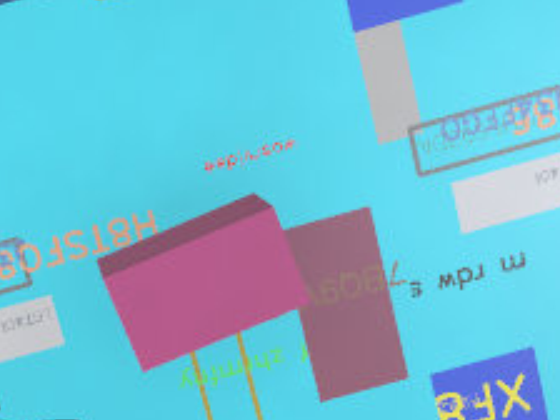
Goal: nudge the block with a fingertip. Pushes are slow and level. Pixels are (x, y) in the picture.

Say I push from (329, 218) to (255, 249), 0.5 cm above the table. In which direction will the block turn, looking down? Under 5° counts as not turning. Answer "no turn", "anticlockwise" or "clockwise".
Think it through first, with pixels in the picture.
In the picture, it goes mostly left.
The center of mass is at (199, 280). Projected to the push's height, it's at (195, 274).
The push's line passes through the center of mass.
Pushing left, through the center of mass, slides it with almost no turn.
Answer: no turn
